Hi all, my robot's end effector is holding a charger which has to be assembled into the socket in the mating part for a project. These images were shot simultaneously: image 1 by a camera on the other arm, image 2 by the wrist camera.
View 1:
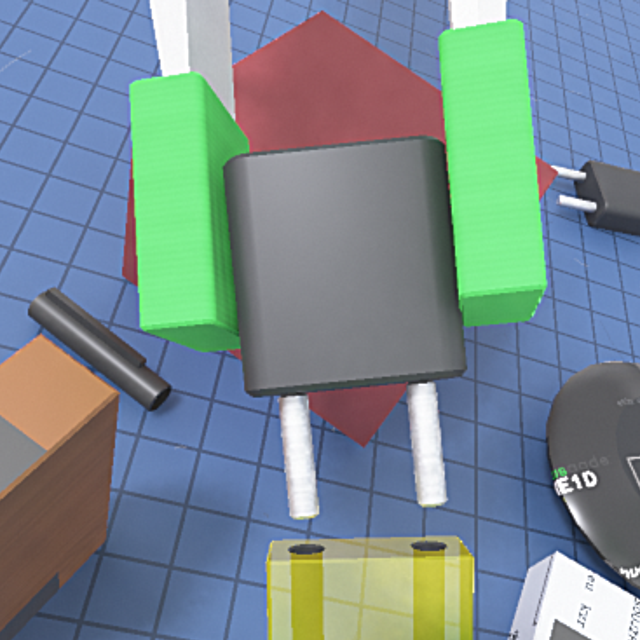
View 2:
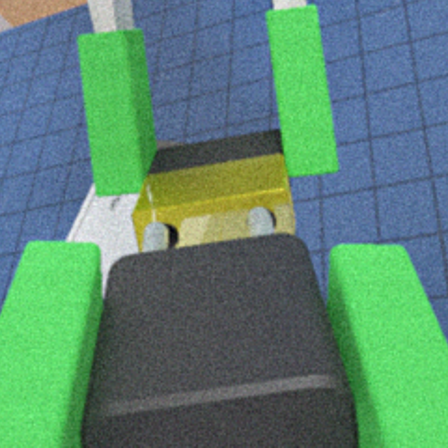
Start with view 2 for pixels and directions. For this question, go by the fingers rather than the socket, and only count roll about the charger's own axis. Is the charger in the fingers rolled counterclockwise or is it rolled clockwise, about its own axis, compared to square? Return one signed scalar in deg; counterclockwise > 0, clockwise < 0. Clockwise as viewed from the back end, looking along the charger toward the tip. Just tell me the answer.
9

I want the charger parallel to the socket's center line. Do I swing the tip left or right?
Right

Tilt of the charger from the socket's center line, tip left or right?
Left

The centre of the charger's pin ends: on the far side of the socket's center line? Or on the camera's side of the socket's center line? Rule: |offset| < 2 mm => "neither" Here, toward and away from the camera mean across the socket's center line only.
Camera's side

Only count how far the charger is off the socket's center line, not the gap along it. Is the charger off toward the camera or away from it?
toward

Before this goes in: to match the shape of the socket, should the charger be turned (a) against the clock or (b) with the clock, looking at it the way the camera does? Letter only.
a

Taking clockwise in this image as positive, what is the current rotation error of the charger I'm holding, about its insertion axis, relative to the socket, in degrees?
+3°

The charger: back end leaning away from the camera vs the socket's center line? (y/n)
Yes
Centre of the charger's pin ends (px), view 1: (368, 511)
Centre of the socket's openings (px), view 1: (368, 547)
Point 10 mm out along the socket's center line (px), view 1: (367, 483)
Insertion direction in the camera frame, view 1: [0.01, 1.00, 0.08]
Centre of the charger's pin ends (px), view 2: (207, 224)
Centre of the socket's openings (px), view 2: (212, 229)
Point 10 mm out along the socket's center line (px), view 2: (209, 254)
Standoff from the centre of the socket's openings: 7 mm
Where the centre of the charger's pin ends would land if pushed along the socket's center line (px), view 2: (209, 209)
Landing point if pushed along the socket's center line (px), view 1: (369, 555)
